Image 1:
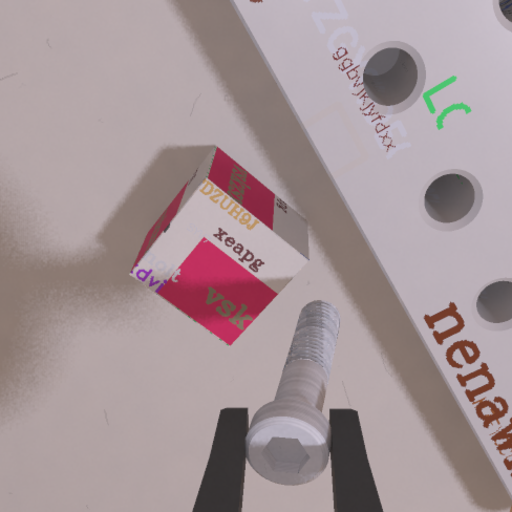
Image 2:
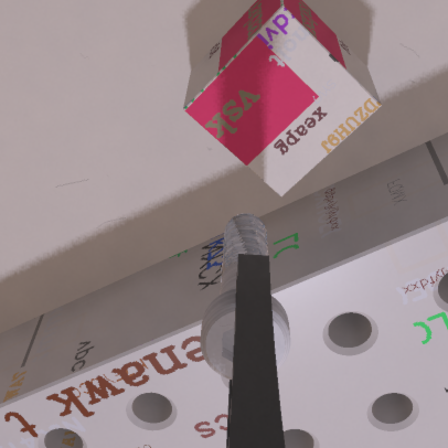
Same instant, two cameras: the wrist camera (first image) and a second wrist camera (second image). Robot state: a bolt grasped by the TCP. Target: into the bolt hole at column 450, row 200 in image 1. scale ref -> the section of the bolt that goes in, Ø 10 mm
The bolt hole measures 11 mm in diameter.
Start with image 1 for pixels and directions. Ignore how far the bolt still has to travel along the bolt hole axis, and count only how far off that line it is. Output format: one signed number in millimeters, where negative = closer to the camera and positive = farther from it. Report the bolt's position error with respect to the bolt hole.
19.1
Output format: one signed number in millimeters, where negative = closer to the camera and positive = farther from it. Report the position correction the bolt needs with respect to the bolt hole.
-19.1
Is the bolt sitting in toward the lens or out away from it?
out
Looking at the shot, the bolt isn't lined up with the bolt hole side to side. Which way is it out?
Left
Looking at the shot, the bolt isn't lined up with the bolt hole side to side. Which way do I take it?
Right
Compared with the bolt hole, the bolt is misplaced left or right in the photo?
Left
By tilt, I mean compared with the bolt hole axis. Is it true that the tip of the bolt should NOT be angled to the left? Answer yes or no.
no
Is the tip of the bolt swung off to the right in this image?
Yes.
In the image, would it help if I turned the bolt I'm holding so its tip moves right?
No
